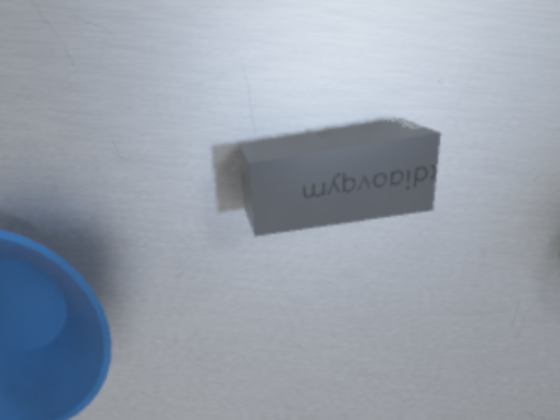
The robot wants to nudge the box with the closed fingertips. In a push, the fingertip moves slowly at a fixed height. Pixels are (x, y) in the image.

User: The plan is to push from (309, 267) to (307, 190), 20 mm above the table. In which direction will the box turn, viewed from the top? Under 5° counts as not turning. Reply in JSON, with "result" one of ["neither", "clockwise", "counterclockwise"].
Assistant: {"result": "clockwise"}
